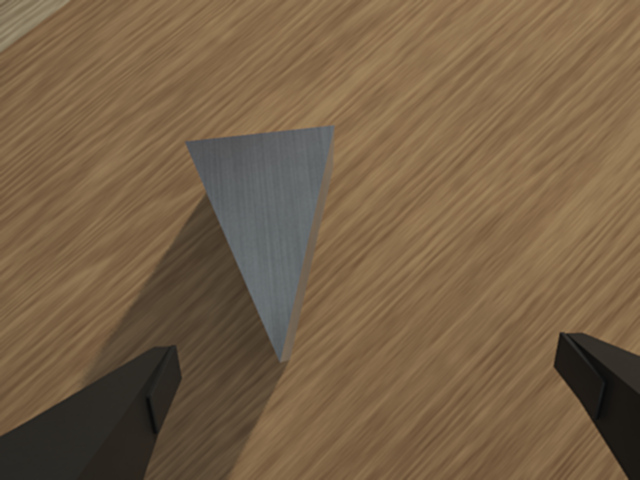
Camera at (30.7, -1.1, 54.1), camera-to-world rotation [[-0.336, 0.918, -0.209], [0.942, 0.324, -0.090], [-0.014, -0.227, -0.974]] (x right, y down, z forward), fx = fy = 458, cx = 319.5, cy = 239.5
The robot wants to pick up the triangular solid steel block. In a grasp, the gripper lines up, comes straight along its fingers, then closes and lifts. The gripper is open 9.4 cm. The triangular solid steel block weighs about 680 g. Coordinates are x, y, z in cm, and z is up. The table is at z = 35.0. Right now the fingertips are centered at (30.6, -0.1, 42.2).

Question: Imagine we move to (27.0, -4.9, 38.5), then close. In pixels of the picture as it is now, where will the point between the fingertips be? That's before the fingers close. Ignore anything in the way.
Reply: (259, 207)

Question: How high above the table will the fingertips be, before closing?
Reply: 3.5 cm

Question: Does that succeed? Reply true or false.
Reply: true
